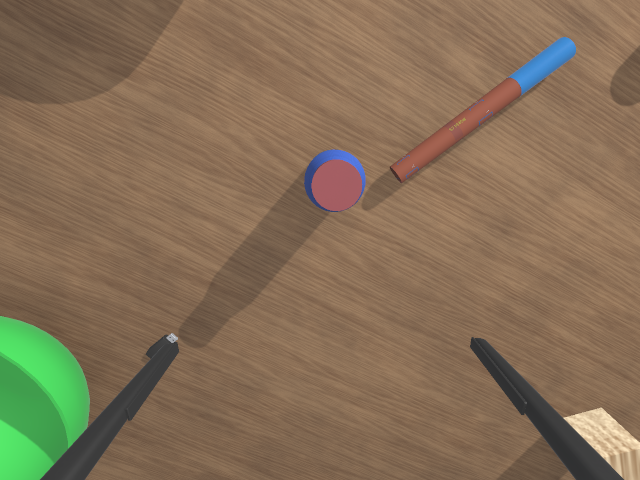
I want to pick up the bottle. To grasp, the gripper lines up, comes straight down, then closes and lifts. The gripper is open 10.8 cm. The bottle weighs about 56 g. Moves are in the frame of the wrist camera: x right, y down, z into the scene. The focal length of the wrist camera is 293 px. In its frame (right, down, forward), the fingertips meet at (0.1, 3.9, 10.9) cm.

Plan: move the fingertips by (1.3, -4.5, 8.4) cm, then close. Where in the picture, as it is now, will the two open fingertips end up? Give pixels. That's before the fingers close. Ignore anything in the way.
(259, 232) and (423, 229)

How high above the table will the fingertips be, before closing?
5.6 cm

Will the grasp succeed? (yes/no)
no

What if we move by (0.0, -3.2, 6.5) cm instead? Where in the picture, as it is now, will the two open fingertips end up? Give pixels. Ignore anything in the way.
(231, 252) and (413, 249)

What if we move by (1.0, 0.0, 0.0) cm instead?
(204, 346) and (496, 342)

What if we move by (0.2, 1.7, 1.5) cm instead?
(200, 374) and (456, 370)

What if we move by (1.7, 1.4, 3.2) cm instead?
(246, 351) and (471, 348)

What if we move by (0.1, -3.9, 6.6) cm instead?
(233, 240) and (414, 237)

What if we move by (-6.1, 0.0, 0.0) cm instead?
(15, 346) and (306, 342)

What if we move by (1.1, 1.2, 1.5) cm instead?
(222, 362) and (479, 358)

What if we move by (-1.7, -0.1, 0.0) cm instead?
(132, 342) and (424, 338)
